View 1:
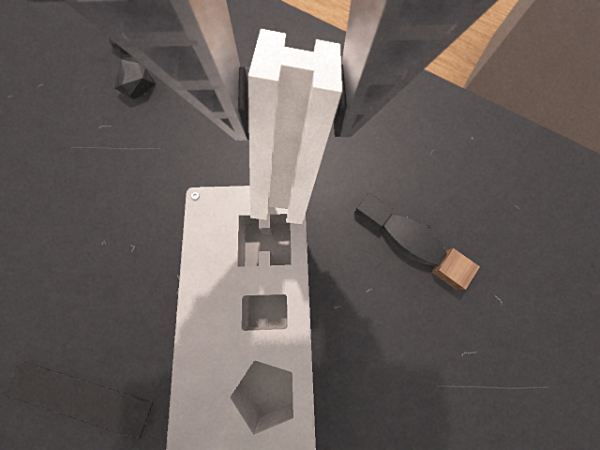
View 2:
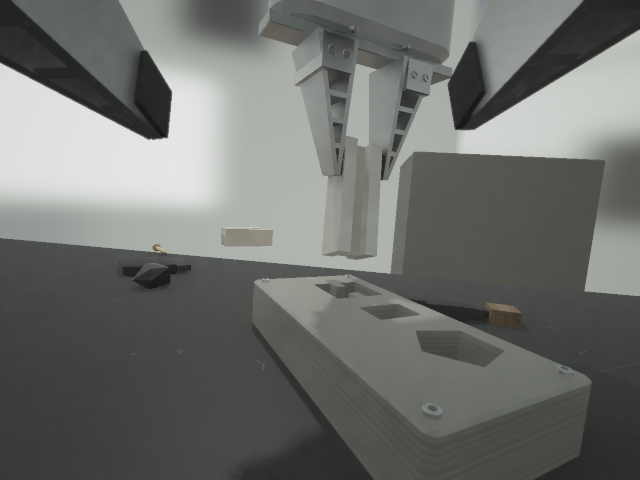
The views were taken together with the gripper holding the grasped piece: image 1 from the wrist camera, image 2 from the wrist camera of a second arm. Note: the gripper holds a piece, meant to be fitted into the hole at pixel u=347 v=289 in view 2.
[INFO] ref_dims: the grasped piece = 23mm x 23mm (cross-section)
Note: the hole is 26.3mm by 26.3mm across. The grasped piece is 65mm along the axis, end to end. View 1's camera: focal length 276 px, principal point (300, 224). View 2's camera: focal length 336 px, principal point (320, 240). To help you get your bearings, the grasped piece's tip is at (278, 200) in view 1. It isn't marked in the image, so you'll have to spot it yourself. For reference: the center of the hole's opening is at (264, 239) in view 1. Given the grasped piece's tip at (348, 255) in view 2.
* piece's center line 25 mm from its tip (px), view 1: (284, 162)
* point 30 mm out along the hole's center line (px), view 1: (255, 223)
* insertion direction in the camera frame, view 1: [0.00, 0.27, 0.96]
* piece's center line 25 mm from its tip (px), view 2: (351, 212)
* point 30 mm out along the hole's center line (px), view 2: (351, 231)
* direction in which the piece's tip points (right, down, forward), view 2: [-0.08, 0.98, -0.19]
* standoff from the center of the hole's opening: 14.8 mm
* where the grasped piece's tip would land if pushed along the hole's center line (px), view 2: (346, 281)
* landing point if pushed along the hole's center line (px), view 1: (280, 210)
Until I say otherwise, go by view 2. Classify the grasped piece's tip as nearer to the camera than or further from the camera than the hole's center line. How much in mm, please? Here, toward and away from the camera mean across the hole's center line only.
17.4 mm further
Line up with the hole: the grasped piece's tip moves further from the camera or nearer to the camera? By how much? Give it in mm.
17.4 mm nearer
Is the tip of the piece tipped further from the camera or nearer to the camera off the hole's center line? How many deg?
17° nearer
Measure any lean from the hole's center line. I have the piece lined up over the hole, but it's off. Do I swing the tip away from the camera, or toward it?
Away from the camera.
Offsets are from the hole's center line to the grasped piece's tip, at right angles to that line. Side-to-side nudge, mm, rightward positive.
0.8 mm
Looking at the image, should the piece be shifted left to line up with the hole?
No
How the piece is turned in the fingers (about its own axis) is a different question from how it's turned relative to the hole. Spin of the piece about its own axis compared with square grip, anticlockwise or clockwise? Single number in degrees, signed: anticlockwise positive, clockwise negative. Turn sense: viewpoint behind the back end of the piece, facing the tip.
-5
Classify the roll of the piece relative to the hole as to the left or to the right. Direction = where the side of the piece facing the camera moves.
left
